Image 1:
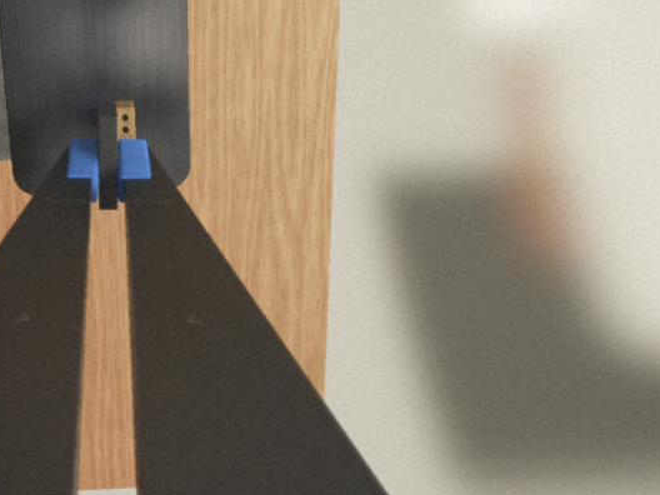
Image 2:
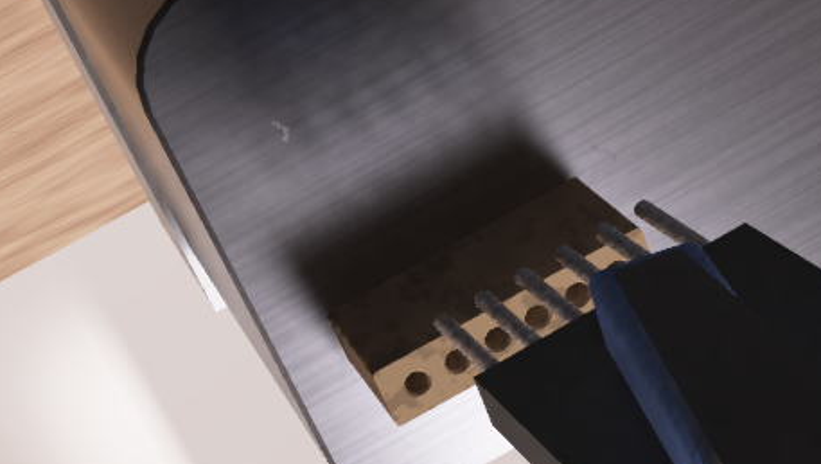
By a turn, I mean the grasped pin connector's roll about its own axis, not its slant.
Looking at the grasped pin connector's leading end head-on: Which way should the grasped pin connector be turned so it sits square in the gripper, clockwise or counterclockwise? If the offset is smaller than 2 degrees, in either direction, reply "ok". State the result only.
ok
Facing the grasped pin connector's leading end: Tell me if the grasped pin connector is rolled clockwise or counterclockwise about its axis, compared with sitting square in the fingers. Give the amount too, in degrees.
Clockwise, 2 degrees
